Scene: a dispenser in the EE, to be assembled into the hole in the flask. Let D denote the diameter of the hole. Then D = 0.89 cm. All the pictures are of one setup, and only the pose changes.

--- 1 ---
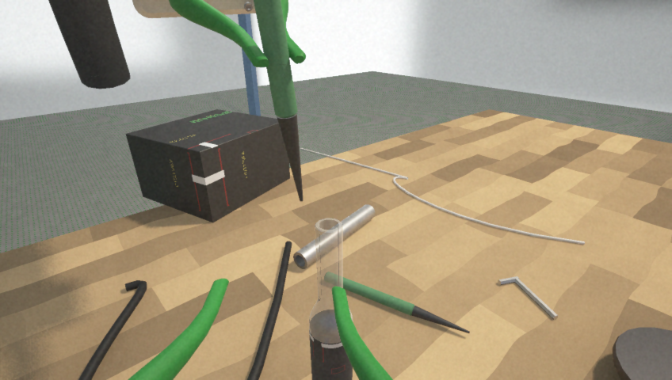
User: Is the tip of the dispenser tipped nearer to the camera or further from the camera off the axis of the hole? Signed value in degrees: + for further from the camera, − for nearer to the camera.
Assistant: 7
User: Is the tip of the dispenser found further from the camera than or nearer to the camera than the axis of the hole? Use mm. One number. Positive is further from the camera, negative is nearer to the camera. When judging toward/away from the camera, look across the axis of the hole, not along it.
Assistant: 4.8
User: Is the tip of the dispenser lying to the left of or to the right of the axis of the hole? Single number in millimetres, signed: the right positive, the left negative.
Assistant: -11.8
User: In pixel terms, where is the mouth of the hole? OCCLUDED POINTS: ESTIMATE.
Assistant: (328, 224)
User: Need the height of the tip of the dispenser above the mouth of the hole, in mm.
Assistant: 10.4 mm

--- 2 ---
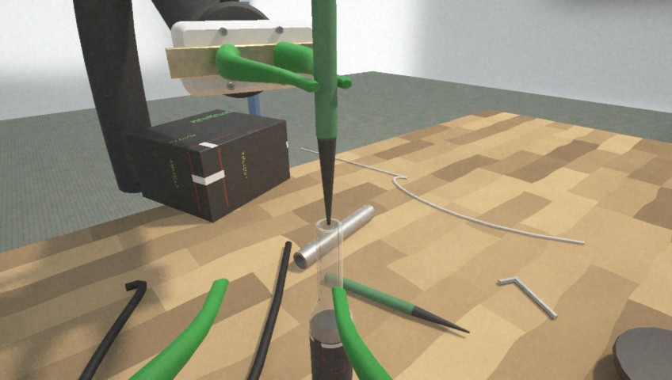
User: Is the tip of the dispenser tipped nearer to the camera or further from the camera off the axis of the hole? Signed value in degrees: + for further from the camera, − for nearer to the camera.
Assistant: 0
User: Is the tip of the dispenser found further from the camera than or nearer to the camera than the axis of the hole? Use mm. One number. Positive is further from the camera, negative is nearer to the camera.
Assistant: 0.0
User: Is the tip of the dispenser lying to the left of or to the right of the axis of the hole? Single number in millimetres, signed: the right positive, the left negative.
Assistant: 0.0
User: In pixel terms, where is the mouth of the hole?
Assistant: (328, 224)
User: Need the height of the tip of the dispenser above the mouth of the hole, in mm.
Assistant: 0.1 mm

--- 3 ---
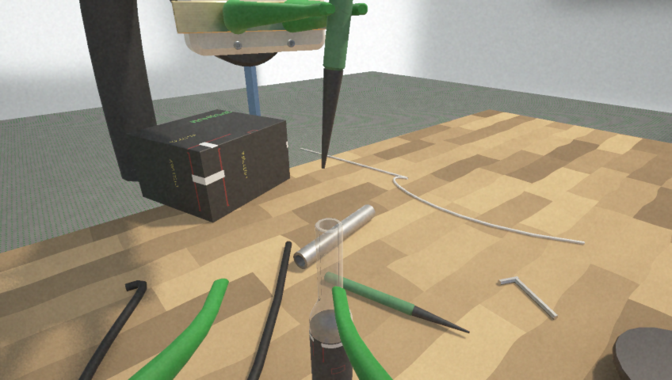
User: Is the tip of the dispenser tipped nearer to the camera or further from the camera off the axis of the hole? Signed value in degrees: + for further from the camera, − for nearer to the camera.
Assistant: -2
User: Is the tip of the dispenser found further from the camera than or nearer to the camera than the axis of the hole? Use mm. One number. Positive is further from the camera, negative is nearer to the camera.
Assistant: 4.4
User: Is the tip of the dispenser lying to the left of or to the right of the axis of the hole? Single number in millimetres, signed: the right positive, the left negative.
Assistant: -1.9
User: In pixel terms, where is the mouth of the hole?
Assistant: (328, 224)
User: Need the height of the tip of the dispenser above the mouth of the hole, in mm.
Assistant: 25.9 mm
